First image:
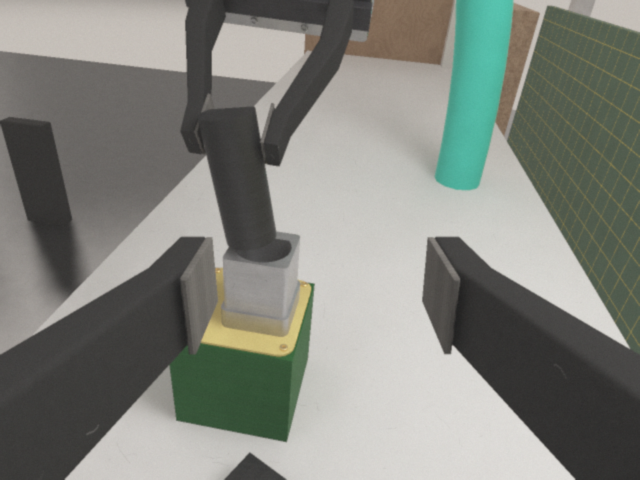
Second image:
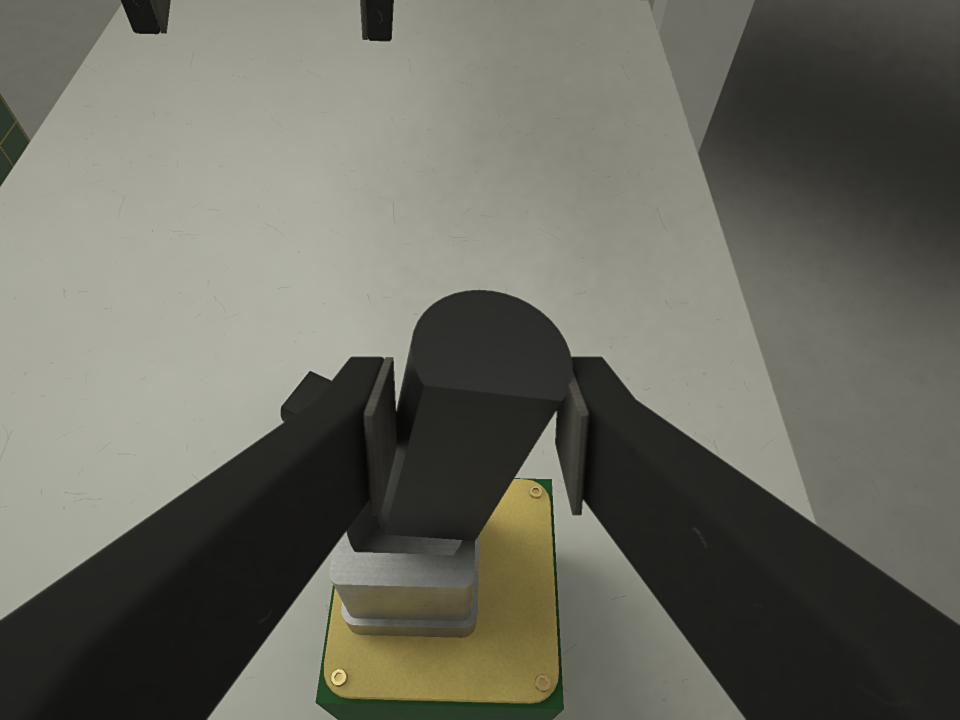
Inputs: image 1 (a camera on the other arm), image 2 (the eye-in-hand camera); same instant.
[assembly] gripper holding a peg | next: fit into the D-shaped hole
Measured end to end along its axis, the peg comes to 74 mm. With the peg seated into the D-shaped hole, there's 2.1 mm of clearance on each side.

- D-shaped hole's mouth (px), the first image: (263, 246)
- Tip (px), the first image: (251, 237)
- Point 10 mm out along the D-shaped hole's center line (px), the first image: (263, 231)
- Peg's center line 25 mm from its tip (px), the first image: (243, 198)
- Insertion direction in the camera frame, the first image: [-0.08, 0.85, 0.52]
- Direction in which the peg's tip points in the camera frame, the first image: [0.10, 0.86, 0.49]
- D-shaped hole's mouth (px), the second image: (407, 516)
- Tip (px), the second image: (431, 507)
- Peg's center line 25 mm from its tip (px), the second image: (447, 468)
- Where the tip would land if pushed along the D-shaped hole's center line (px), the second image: (431, 514)
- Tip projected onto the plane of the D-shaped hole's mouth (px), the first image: (251, 245)

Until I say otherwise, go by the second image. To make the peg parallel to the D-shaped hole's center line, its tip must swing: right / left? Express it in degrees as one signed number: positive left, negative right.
-10

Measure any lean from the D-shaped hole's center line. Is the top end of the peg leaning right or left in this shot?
Right.

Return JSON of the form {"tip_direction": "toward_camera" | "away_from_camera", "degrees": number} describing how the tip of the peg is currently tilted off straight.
{"tip_direction": "away_from_camera", "degrees": 2}

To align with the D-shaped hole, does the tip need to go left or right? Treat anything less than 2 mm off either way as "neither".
Left

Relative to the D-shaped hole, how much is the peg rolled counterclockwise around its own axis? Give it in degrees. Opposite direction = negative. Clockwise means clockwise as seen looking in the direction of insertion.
1

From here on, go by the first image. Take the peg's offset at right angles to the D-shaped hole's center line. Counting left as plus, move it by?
-6.8 mm

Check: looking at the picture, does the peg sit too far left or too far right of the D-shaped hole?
Too far left
